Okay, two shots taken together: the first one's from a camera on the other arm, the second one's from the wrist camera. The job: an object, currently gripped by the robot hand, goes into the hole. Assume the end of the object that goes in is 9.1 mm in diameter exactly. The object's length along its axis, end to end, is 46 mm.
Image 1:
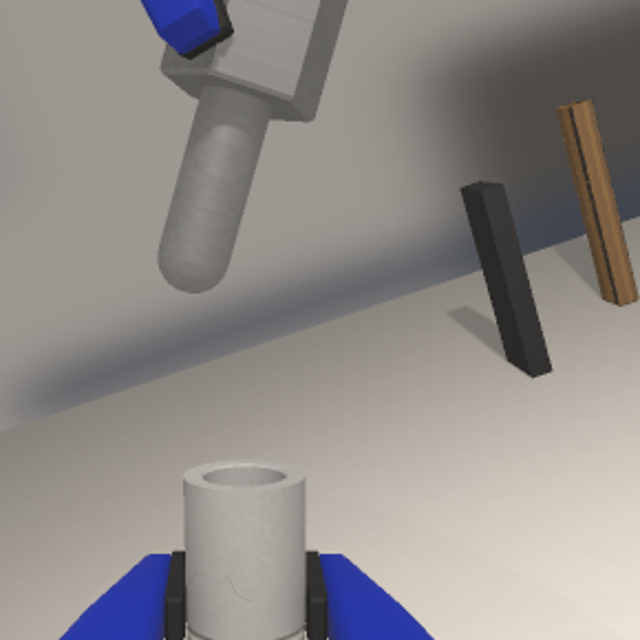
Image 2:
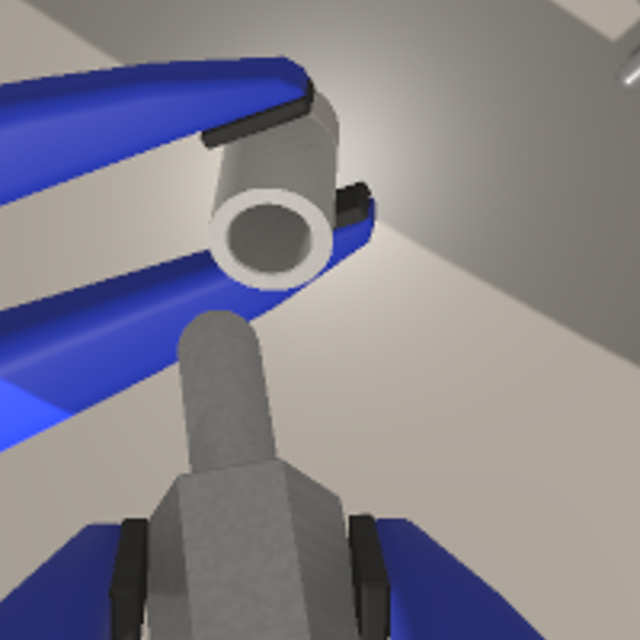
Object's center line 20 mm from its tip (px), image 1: (227, 136)
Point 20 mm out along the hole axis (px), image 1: (242, 322)
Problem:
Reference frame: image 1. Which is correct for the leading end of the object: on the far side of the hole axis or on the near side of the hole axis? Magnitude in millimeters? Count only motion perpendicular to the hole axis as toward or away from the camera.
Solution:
Near side, 1 mm
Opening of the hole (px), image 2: (270, 240)
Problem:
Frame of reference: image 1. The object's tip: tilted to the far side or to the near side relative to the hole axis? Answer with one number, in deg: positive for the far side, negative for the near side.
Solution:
-4
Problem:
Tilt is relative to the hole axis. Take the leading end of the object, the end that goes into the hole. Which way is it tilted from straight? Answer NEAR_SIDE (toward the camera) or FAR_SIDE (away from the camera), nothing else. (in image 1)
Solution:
NEAR_SIDE
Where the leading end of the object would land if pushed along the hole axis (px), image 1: (188, 478)
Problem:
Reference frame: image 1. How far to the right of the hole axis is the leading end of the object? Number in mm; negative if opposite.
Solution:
-7
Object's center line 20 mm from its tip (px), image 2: (234, 470)
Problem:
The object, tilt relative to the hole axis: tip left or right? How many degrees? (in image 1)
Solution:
Left, 17°
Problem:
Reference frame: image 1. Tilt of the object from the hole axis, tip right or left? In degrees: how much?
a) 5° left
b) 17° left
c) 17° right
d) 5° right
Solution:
b
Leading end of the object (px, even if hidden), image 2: (214, 319)
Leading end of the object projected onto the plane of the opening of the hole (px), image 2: (234, 200)
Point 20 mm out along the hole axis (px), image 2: (258, 339)
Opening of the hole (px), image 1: (244, 474)
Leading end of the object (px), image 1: (184, 291)
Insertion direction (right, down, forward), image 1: [0.01, 0.99, 0.16]
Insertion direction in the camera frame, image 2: [0.06, -0.59, 0.81]
